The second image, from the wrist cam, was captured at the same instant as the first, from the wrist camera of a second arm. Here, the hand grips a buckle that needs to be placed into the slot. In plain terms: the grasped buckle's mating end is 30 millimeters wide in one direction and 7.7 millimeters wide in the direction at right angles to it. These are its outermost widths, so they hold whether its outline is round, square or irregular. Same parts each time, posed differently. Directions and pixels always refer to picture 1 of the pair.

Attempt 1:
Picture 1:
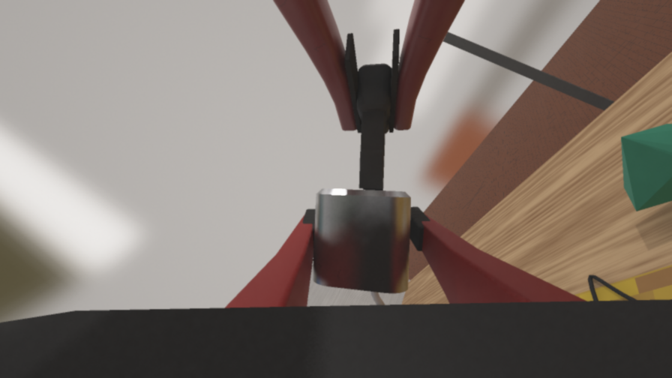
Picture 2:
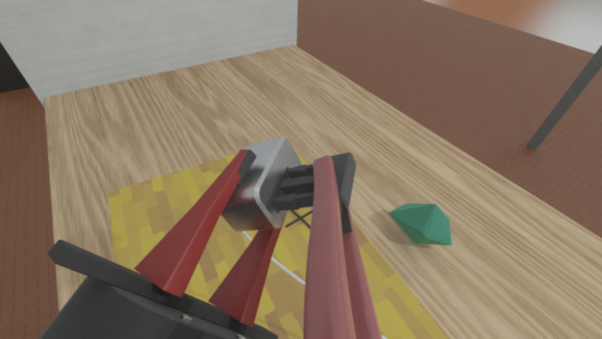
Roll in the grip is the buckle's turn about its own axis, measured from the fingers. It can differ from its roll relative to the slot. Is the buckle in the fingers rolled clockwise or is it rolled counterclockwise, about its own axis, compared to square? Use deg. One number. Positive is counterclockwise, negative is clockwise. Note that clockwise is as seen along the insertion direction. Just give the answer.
0

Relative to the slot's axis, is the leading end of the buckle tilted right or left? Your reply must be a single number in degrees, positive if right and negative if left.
0

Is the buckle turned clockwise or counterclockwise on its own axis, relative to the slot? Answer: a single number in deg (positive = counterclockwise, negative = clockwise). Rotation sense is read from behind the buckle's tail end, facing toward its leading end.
0

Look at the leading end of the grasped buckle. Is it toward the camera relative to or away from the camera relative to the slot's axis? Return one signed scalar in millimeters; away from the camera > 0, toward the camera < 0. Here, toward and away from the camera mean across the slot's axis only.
0.0

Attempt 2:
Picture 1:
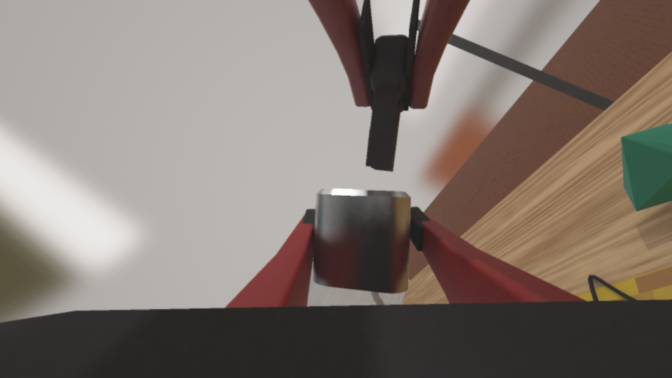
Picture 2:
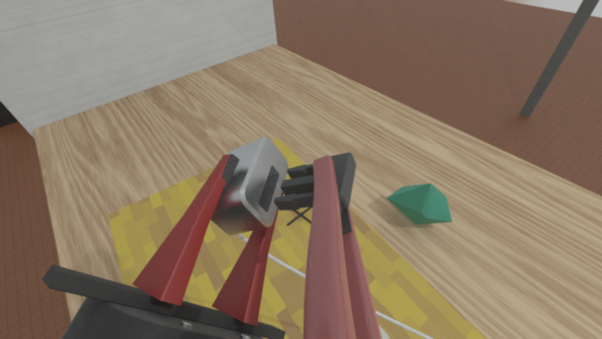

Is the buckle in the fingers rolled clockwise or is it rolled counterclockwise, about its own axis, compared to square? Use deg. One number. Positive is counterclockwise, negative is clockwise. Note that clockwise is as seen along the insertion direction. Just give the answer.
0

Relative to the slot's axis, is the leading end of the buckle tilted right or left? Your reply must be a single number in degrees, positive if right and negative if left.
-5

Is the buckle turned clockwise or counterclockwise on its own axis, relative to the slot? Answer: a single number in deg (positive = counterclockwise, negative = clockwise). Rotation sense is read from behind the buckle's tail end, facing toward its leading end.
-4

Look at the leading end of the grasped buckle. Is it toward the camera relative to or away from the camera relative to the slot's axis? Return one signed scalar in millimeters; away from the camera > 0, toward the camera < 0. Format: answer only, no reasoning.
-1.1

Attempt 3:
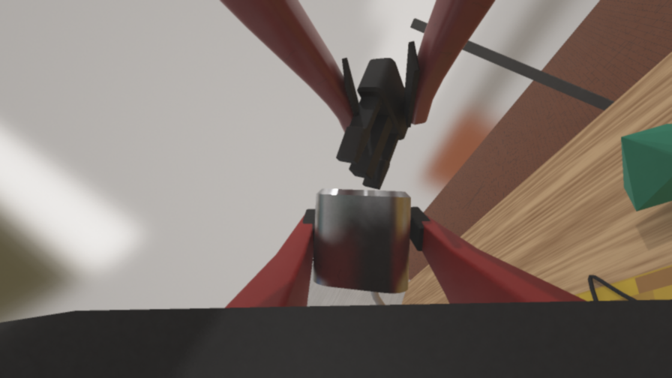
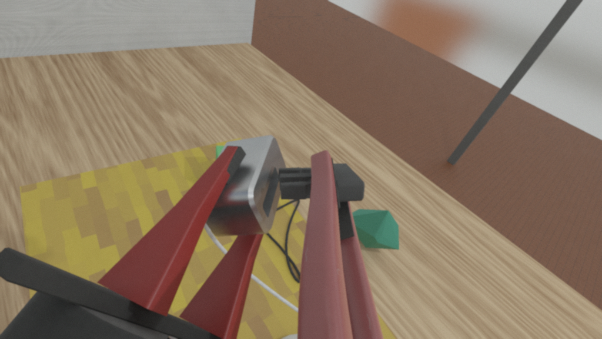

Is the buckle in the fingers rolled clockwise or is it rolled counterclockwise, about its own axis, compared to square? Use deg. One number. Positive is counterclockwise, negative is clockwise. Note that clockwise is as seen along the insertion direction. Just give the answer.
-16

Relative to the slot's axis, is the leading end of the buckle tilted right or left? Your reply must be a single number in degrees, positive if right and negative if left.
-18

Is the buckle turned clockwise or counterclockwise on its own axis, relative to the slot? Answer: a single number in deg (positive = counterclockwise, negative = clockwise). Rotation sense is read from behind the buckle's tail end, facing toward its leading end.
-21

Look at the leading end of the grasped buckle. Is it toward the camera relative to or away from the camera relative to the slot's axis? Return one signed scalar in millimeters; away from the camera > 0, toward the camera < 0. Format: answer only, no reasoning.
0.3
